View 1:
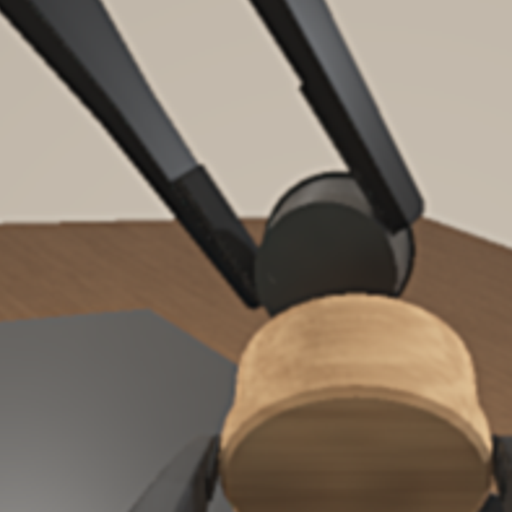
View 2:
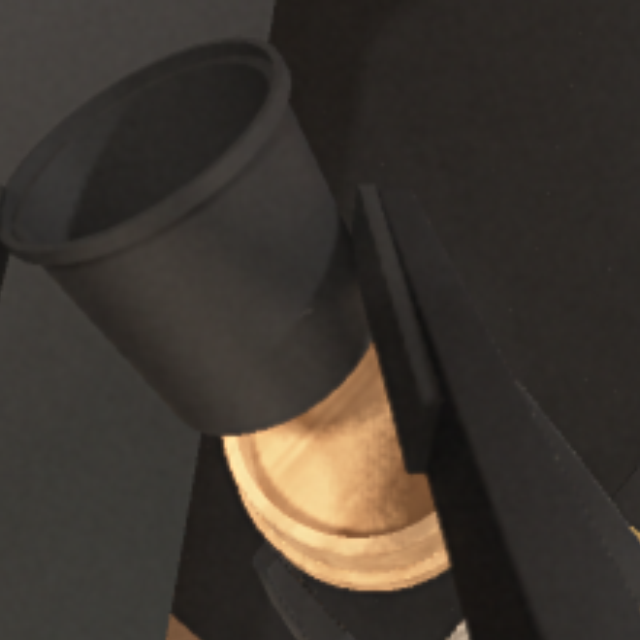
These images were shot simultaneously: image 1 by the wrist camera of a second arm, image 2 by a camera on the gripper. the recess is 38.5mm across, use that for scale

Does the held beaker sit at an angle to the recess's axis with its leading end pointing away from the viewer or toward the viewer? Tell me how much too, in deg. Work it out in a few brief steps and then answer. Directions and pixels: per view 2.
If it were straight, the held beaker would be seen about 25° from end-on
It's seen about 53° from end-on
Its back end leans 53 - 25 = 28° away from the viewer, so its leading end points toward the viewer
Answer: Toward, 28°

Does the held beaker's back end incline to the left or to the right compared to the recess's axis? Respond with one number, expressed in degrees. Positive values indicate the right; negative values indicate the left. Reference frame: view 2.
-9

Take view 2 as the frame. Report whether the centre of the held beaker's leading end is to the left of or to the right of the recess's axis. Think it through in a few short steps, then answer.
Leading end at [268, 340], recess at [352, 413]
Gap along the axis ≈ 36.1 mm
Pushed straight in, it lands at [307, 427]
Its miss has a component of 46.7 px to the left
Scale that way ≈ 6.25 px/mm
Offset = 46.7 / 6.25 = 7.5 mm
Answer: Left
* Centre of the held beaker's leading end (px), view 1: [325, 275]
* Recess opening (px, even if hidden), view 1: [356, 384]
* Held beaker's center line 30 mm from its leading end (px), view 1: [337, 253]
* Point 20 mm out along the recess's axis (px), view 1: [356, 312]
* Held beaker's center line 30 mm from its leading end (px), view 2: [152, 165]
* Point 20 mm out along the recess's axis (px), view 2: [338, 368]
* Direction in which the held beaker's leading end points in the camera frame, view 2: [0.49, 0.74, 0.46]
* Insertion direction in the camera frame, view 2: [0.25, 0.51, 0.82]
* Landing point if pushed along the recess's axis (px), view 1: [321, 398]

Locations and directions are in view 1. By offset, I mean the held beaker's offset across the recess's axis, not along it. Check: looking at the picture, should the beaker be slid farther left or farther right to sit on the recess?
Farther right

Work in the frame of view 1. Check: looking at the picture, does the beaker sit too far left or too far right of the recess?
Too far left
